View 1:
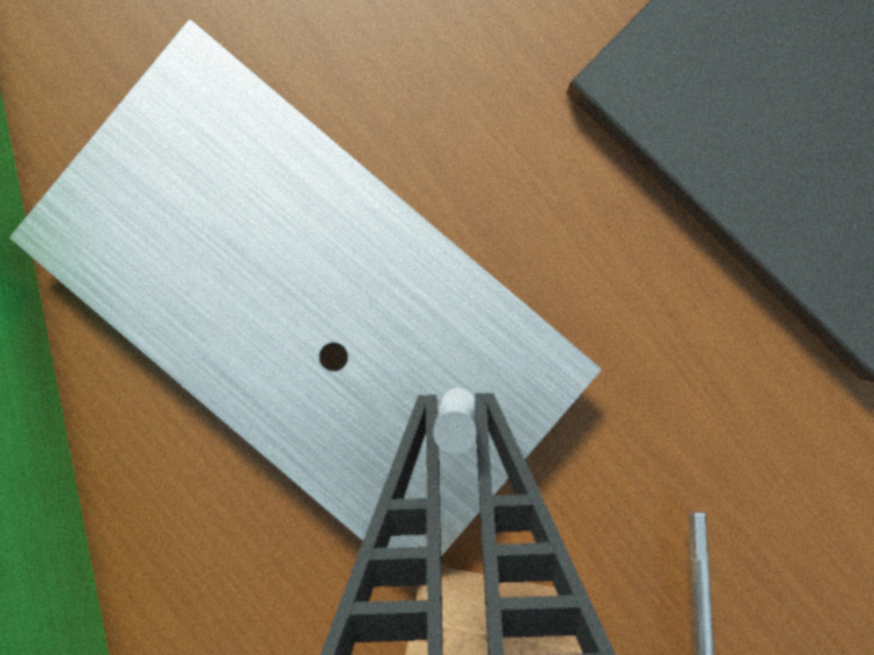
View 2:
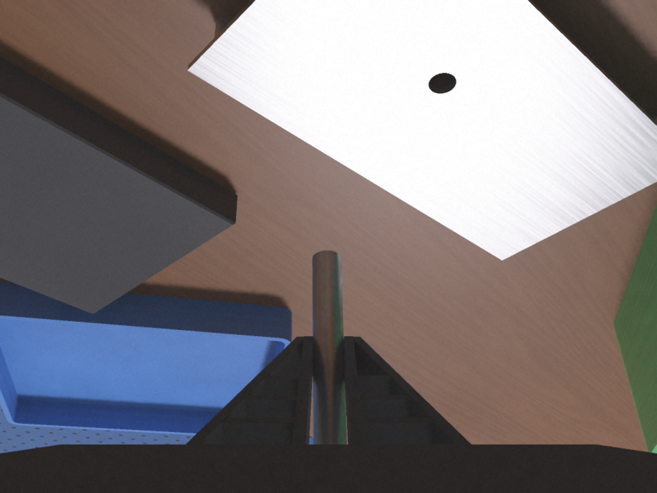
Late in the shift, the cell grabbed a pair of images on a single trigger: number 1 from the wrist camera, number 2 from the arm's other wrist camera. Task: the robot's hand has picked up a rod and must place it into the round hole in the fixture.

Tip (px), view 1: (458, 404)
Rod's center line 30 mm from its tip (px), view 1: (455, 426)
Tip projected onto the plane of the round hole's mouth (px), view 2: (323, 63)
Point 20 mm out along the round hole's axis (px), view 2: (452, 148)
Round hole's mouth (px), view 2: (442, 83)

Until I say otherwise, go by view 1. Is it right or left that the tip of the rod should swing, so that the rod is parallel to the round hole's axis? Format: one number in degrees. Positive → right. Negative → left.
0

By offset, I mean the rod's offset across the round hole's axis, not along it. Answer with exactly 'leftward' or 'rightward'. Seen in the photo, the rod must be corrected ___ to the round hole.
leftward
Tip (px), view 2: (326, 258)

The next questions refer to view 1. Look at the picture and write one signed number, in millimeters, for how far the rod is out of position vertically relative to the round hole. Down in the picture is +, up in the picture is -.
+5.3 mm

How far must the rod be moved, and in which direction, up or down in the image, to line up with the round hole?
5.3 mm up
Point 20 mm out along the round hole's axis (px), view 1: (318, 361)
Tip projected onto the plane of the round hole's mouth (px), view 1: (460, 381)
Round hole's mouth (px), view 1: (333, 356)
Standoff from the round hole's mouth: 52.1 mm
